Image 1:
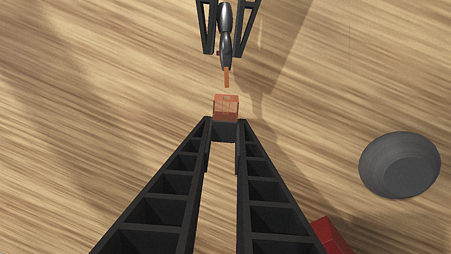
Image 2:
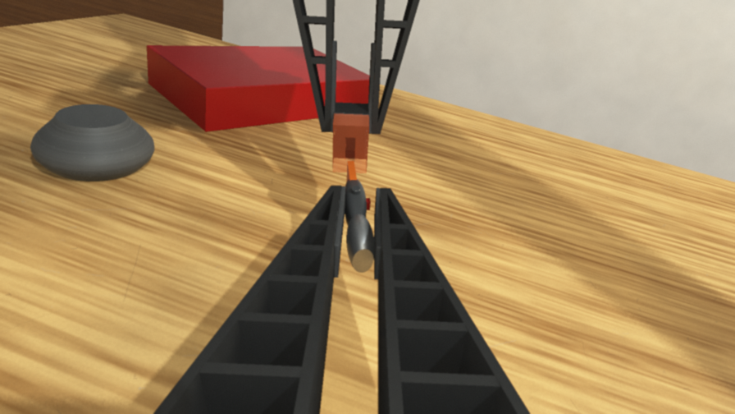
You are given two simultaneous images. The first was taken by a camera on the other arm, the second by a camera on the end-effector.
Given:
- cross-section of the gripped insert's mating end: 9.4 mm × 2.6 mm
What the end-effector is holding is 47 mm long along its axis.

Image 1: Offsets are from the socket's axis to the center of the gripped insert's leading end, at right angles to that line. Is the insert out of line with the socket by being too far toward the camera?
No

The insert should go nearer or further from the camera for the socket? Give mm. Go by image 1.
Nearer, 6 mm.

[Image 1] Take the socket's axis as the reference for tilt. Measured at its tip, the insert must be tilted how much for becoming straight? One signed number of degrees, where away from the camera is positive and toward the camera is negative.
+9°

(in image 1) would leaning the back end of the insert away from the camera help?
no

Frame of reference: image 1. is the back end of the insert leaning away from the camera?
yes

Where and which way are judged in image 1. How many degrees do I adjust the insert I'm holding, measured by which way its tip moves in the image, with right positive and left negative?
-6°

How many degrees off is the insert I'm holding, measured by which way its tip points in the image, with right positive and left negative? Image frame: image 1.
6°

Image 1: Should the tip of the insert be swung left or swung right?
It should be swung left.
